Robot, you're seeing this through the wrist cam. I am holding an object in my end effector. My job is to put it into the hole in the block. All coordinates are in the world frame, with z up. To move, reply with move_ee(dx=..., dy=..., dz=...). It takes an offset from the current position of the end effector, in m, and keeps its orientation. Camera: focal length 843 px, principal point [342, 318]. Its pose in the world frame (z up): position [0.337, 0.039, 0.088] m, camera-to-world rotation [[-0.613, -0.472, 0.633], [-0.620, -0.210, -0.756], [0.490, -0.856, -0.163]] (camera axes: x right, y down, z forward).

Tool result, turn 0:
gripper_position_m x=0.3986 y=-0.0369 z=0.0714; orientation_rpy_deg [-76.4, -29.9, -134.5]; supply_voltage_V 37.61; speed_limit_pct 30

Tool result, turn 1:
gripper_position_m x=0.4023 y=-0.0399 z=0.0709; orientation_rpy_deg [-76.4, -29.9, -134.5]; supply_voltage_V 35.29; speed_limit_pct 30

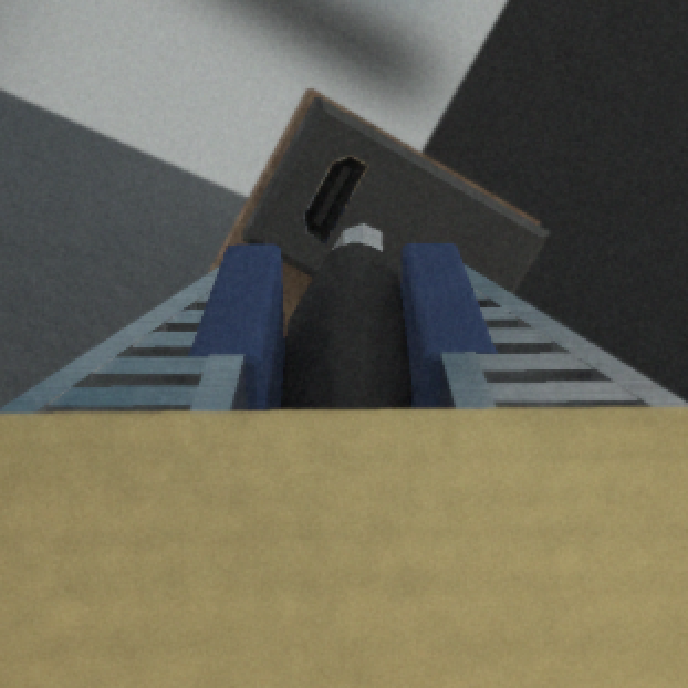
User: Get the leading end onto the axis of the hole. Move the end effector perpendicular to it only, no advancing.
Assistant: move_ee(dx=0.0005, dy=0.0007, dz=0.0060)
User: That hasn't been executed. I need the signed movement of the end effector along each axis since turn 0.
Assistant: x=0.0037 y=-0.0030 z=-0.0005
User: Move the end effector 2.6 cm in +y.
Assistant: move_ee(dx=0.0000, dy=0.0260, dz=0.0000)
